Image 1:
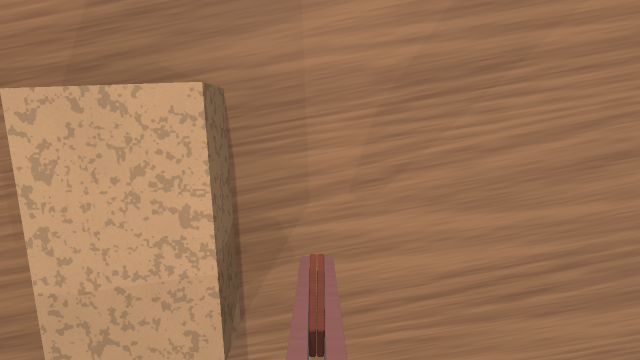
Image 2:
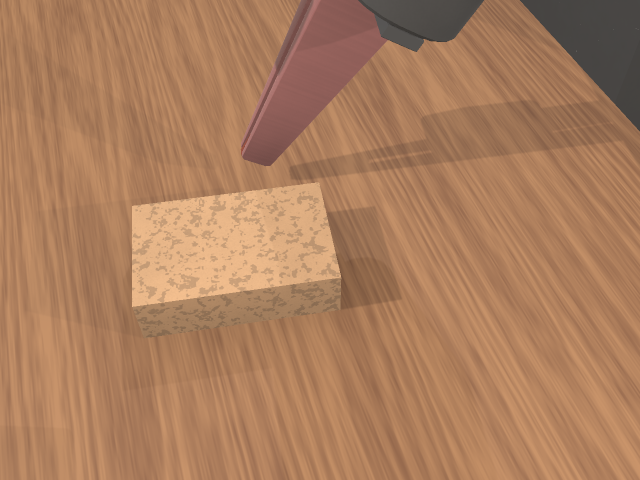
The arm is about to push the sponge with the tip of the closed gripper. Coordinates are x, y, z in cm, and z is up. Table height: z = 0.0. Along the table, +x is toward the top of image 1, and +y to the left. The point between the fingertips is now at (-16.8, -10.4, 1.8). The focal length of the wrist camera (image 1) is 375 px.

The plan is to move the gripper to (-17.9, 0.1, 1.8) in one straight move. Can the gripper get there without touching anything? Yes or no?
No

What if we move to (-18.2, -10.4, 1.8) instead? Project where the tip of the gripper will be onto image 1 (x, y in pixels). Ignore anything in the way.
(317, 303)
